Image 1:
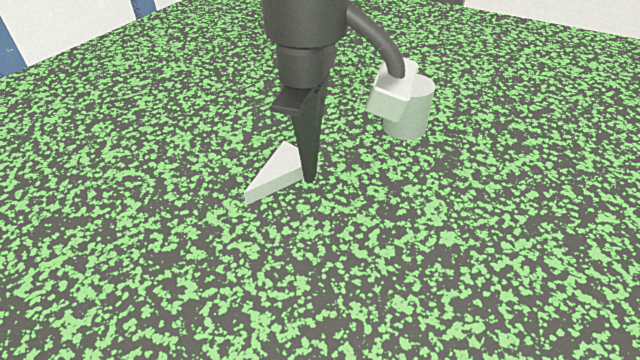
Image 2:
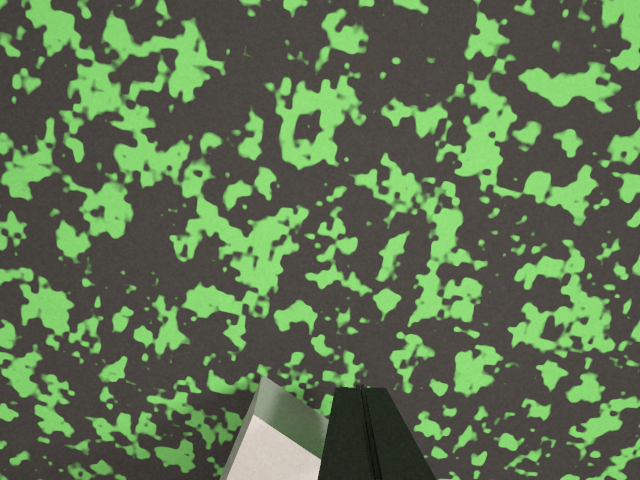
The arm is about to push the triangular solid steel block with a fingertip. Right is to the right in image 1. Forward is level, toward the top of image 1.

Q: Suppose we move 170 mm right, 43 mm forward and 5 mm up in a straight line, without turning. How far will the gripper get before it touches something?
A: All the way
